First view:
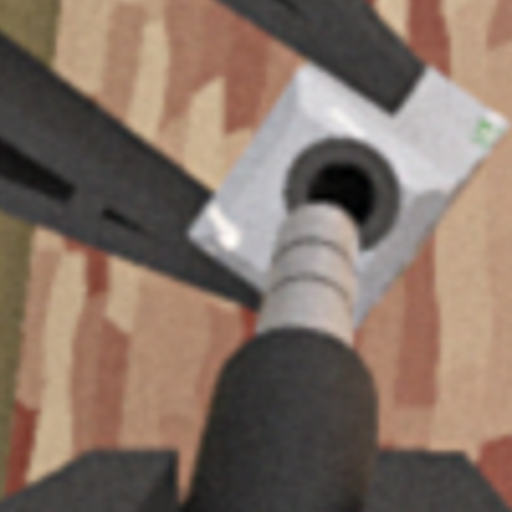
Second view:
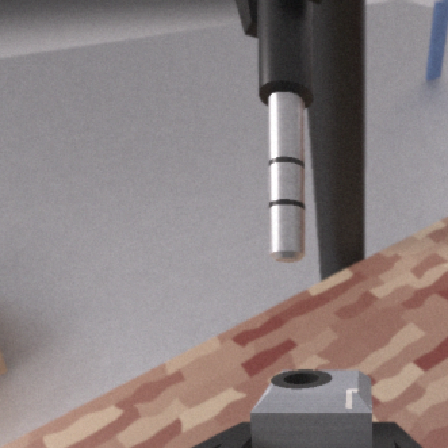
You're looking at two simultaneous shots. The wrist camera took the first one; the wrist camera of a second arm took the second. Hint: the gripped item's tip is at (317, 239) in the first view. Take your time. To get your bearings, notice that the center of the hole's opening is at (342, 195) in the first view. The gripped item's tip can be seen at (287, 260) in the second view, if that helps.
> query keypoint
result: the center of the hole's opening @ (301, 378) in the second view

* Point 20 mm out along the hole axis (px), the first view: (284, 241)
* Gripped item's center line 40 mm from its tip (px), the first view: (284, 483)
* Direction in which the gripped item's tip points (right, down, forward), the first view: [-0.04, -0.24, 0.97]
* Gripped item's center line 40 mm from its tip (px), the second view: (285, 44)
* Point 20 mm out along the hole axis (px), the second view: (298, 269)
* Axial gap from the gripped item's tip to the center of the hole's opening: 0.0215 m
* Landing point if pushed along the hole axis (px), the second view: (291, 375)
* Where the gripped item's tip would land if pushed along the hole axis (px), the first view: (374, 190)
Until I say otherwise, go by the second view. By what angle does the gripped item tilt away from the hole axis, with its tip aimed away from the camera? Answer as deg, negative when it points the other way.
-13
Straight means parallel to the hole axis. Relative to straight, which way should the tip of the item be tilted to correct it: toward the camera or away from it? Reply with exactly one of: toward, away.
away
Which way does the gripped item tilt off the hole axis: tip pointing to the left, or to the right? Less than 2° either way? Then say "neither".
neither
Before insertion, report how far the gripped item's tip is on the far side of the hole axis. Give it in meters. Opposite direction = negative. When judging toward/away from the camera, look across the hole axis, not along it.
0.0025
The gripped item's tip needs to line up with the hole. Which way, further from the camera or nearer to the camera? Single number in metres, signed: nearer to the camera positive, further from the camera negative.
0.0025
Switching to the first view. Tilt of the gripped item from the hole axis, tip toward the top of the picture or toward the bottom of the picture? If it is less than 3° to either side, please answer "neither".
Up
